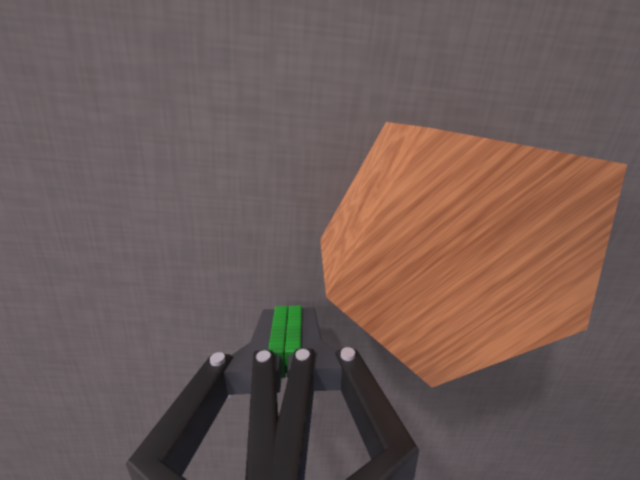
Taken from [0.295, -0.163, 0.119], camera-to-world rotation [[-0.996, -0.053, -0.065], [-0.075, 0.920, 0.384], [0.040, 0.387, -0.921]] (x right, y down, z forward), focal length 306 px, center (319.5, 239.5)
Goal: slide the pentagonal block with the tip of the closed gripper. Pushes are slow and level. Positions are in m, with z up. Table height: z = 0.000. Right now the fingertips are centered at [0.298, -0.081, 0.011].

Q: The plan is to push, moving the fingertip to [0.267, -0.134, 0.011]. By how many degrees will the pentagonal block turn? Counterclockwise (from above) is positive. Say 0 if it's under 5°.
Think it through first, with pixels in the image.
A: The push goes from [289, 318] to [376, 203].
In the image, it goes mostly up.
The center of mass is at [446, 244]. Projected to the push's height, it's at [434, 232].
The push's line passes left of the center of mass.
Pushing up, left of the center of mass, turns it clockwise.
Answer: -25
